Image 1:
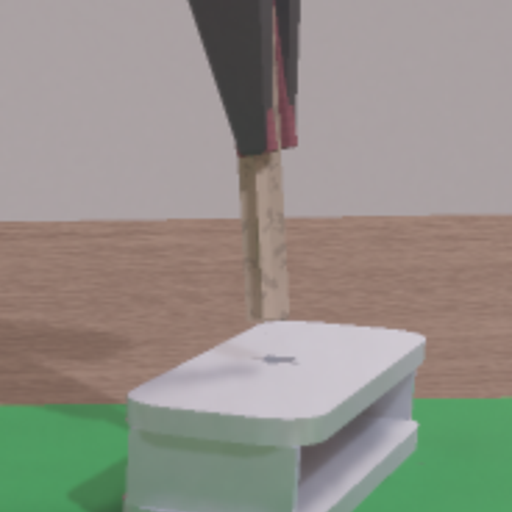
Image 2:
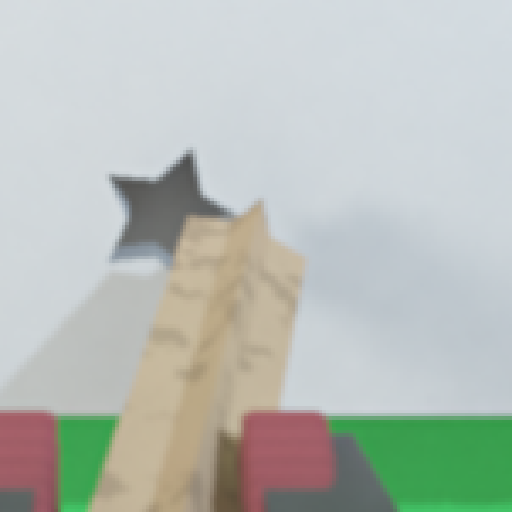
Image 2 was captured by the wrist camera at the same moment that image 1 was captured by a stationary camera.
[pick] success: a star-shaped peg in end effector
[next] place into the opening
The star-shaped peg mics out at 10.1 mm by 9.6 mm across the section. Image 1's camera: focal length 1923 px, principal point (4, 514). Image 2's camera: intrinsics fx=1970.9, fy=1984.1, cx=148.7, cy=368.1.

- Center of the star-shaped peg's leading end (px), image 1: (270, 321)
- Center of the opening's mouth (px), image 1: (276, 359)
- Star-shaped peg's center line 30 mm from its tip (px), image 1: (263, 189)
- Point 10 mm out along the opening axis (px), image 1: (279, 317)
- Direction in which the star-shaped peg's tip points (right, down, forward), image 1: [0.06, 1.00, 0.07]
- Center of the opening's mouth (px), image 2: (168, 218)
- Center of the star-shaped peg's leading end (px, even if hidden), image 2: (242, 252)
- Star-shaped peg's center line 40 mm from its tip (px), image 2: (179, 494)
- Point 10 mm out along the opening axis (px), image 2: (170, 245)
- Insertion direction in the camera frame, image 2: [0.00, -0.29, 0.96]
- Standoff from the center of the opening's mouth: 9.9 mm
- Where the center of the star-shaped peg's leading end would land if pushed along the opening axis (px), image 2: (237, 225)
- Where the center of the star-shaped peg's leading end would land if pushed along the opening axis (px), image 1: (267, 363)
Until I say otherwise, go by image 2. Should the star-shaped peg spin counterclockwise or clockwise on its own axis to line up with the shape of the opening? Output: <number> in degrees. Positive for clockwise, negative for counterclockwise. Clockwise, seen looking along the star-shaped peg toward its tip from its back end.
0
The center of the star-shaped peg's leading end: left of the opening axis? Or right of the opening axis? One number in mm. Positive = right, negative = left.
+5.9
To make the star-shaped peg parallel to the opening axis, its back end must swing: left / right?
Right
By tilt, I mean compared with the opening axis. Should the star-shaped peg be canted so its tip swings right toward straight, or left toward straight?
Left
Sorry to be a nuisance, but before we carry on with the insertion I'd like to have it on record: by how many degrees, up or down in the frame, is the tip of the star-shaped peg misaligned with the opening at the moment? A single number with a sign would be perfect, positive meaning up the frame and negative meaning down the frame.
+9°
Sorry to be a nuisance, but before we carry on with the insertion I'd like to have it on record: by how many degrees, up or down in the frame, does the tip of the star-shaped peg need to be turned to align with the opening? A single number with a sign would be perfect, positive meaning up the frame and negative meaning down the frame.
-9°
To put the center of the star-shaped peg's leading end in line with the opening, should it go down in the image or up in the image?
Up
